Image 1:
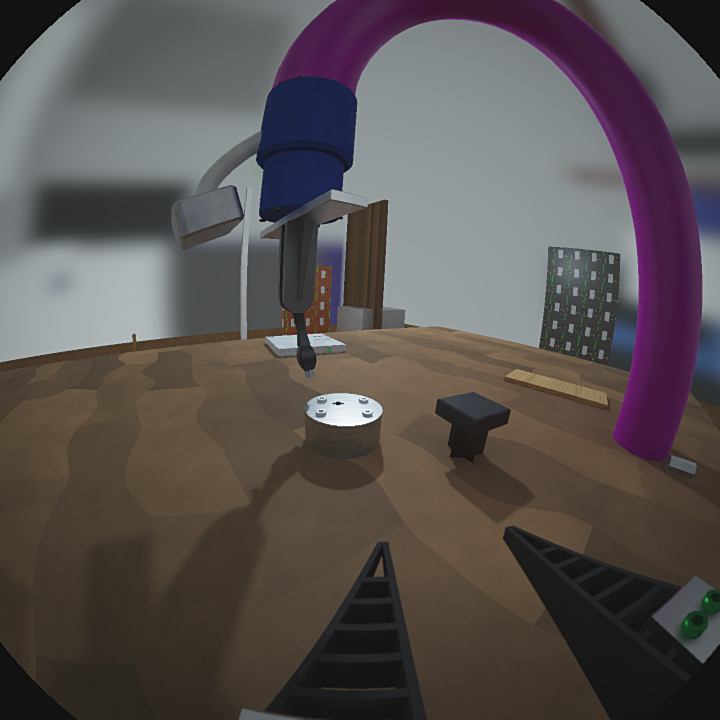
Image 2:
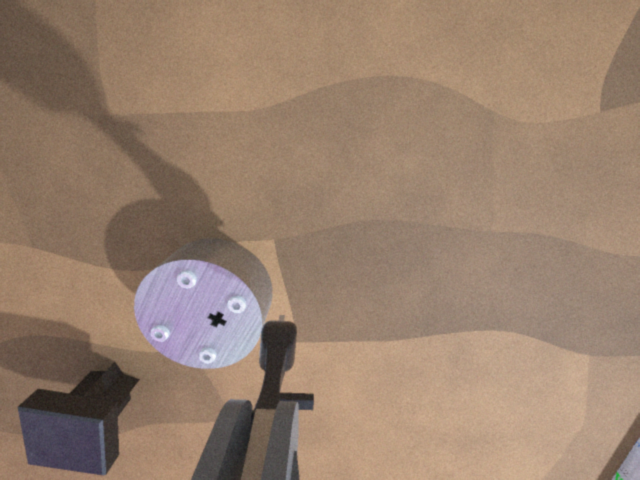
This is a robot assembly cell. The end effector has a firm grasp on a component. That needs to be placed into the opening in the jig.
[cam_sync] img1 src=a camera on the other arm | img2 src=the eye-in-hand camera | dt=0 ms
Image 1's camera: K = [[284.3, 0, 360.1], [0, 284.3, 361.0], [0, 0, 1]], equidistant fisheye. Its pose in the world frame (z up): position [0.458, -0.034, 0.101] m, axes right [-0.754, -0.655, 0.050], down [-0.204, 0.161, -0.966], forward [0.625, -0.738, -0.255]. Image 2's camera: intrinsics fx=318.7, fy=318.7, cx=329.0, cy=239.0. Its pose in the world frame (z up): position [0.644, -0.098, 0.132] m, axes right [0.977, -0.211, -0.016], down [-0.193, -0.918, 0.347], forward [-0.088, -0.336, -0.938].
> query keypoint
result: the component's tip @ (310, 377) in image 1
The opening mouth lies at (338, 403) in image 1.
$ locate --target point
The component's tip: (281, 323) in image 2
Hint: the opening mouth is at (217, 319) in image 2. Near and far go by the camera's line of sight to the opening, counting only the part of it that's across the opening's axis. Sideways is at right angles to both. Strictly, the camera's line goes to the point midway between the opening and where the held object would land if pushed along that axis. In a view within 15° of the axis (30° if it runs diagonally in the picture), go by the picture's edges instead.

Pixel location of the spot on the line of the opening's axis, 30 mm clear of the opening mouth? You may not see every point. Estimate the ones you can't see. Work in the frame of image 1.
(339, 360)
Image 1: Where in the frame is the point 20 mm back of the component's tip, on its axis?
(305, 350)
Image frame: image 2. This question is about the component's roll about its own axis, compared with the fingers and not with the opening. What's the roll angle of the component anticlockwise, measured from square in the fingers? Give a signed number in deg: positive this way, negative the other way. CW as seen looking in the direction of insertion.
-4
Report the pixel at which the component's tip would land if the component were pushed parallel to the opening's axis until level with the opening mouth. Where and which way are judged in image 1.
(310, 391)
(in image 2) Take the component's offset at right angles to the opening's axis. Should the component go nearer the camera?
No
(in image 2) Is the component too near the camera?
Yes
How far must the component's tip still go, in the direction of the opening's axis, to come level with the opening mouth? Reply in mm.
11.7 mm
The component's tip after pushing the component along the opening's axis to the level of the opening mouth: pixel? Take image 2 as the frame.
(286, 305)
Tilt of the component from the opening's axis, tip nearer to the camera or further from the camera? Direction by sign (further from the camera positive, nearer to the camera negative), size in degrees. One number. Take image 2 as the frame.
11
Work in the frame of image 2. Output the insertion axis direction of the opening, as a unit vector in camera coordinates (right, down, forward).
[0.02, -0.35, 0.94]
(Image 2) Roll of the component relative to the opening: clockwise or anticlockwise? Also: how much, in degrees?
25° anticlockwise
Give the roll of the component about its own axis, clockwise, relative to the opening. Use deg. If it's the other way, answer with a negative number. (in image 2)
-25
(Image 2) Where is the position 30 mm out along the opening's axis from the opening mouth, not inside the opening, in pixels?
(184, 375)
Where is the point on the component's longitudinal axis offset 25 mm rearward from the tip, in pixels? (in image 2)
(275, 362)
